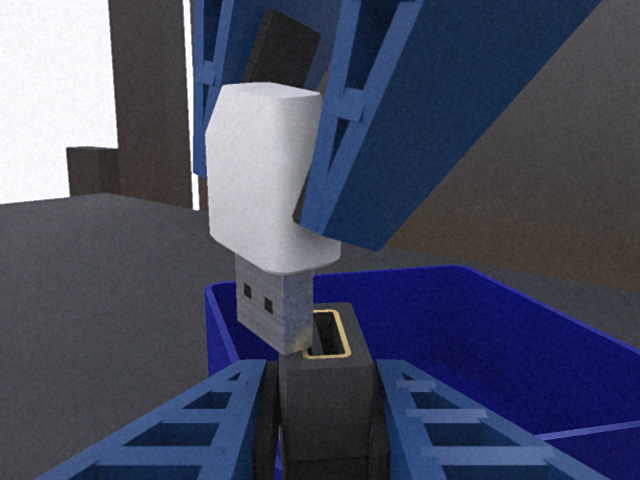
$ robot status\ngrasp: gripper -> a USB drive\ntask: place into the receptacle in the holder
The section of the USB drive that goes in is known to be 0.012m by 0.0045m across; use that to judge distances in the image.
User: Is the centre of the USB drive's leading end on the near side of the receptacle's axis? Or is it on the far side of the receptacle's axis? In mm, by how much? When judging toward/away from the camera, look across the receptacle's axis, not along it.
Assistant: near side, 0.5 mm
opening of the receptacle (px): (321, 332)
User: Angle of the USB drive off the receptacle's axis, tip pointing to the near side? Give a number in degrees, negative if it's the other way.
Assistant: 0
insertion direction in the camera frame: [-0.01, 0.94, 0.34]
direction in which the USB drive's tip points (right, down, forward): [-0.01, 0.94, 0.34]
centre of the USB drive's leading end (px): (273, 333)
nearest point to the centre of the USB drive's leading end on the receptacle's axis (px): (321, 331)
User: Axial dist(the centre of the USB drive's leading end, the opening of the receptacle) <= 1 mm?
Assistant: yes
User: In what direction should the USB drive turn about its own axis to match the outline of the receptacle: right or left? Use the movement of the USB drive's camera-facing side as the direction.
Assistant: left
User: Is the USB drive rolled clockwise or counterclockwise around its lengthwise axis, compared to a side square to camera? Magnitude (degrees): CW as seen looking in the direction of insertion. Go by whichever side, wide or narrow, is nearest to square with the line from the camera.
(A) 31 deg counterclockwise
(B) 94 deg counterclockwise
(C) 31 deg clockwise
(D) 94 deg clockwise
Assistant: A
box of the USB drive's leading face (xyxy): [236, 312, 314, 357]
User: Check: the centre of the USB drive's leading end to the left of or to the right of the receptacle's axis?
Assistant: left
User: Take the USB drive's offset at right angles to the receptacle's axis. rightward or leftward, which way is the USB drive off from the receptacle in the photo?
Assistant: leftward
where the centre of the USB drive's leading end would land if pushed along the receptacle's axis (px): (273, 334)
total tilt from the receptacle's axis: 0 deg
